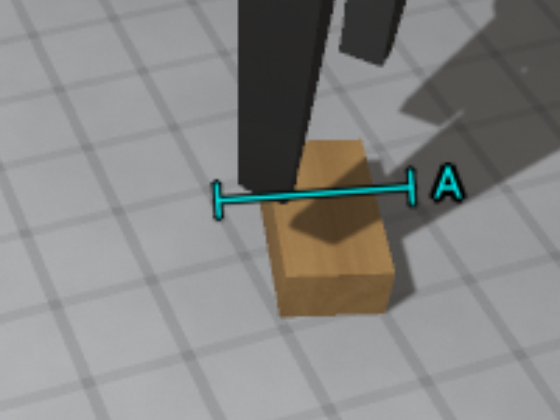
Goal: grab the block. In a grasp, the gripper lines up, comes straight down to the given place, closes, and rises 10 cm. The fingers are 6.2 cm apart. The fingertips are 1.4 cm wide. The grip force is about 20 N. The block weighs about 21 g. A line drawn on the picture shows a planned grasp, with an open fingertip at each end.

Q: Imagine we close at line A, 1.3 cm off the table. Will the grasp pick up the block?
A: Yes.
